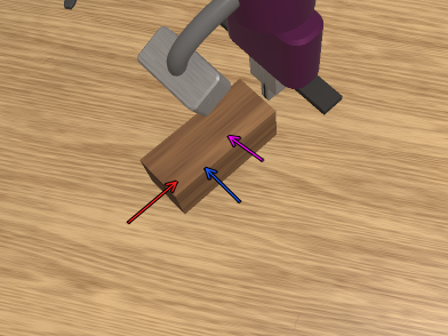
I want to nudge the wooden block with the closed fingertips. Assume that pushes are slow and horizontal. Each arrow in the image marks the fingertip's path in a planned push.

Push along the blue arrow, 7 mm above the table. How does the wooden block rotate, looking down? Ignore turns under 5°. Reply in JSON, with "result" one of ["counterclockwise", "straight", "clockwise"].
{"result": "clockwise"}
